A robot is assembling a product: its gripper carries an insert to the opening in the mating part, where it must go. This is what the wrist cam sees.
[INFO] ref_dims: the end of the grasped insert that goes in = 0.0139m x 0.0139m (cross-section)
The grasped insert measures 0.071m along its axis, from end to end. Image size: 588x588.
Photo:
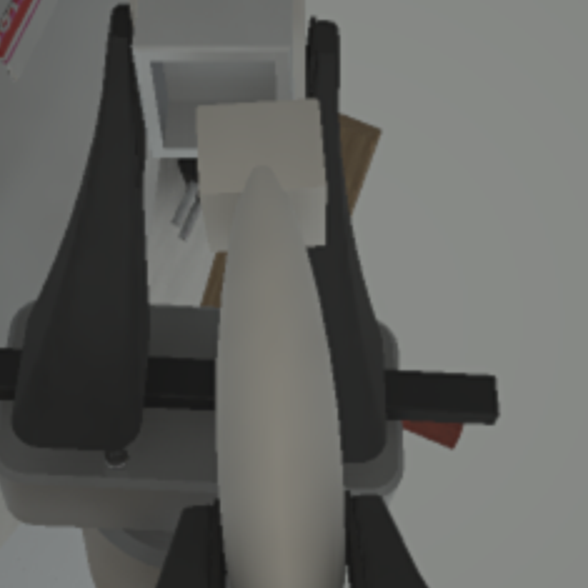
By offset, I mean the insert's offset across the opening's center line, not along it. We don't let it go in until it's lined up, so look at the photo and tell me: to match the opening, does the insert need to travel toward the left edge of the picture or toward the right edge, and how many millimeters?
Toward the left edge, 5.4 mm

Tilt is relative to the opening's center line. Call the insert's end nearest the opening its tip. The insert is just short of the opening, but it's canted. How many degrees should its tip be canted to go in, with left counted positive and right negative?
-5°

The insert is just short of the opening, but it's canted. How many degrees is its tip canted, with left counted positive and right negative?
+5°

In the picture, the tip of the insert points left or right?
left

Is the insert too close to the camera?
Yes.

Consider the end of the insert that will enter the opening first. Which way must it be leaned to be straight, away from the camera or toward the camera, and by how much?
Away from the camera, 11°

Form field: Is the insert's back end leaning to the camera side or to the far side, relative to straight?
The back end leans 11° to the far side.

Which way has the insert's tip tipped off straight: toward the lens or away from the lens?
Toward the lens, by 11°.
